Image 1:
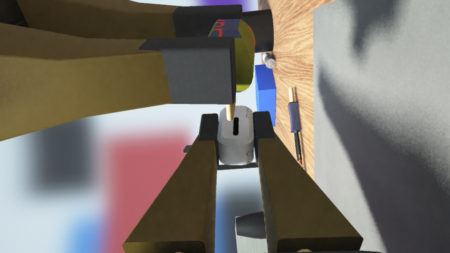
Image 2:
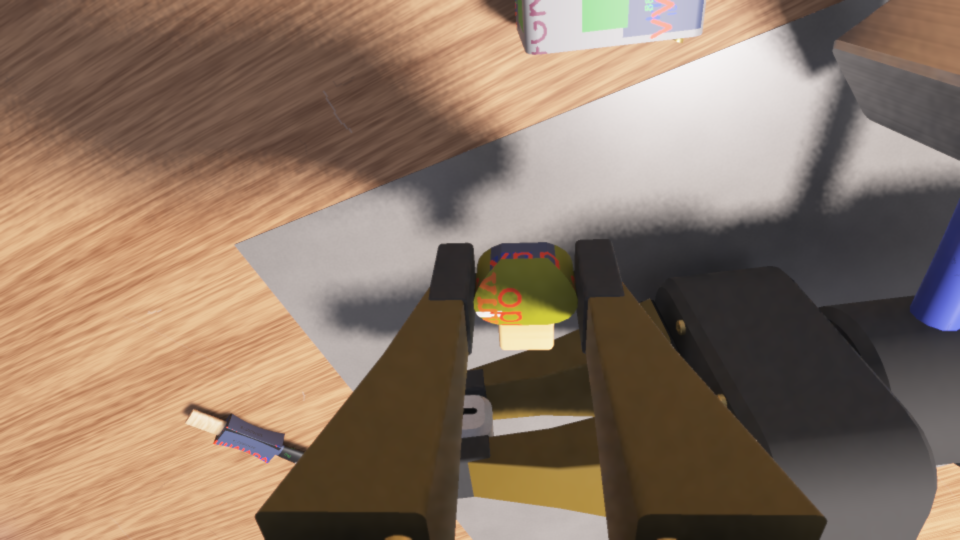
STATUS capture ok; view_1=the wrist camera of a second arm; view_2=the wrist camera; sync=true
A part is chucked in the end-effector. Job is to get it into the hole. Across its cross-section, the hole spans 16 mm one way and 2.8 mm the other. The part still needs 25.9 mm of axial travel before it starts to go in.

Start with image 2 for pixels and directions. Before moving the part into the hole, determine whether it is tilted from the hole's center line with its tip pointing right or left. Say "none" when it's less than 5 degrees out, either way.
none
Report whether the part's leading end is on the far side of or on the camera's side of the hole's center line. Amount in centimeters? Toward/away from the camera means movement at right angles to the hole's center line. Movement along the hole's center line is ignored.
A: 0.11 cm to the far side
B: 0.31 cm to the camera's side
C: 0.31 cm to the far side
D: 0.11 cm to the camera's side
D
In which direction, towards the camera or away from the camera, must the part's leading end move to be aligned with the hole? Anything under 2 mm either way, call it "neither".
neither
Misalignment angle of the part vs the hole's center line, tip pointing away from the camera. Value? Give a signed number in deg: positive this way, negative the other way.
0
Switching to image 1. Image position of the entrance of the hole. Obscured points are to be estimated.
(235, 125)
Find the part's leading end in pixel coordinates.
(231, 109)
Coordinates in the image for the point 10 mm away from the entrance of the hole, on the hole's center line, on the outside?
(235, 109)
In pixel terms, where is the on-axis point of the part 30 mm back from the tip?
(227, 34)
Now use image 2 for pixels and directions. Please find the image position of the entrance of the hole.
(452, 412)
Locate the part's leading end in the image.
(526, 346)
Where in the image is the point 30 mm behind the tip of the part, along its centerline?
(524, 261)
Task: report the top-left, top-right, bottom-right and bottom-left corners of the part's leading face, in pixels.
(501, 344), (551, 343), (551, 349), (501, 349)
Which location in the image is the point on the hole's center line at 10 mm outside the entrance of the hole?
(449, 389)
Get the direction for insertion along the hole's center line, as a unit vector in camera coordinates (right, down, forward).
[0.06, 0.83, 0.55]
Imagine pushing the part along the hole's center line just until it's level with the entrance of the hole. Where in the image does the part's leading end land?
(527, 408)
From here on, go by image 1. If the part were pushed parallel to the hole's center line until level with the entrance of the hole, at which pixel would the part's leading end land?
(234, 157)
